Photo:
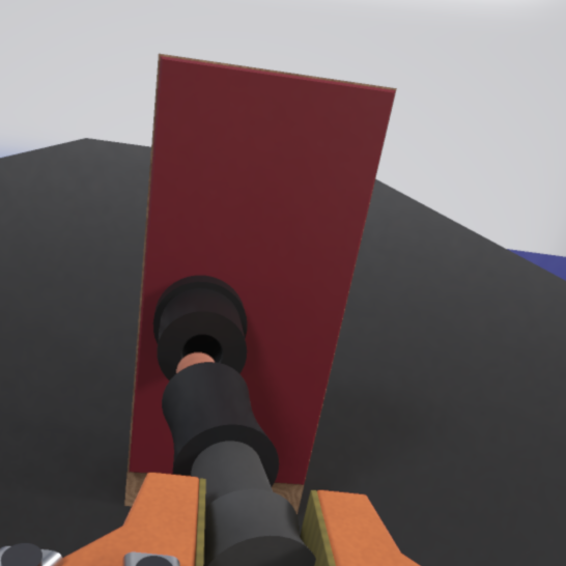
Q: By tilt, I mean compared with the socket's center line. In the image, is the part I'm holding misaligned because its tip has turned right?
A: No
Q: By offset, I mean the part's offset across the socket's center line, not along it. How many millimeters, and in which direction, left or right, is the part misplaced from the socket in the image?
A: 1.9 mm, left
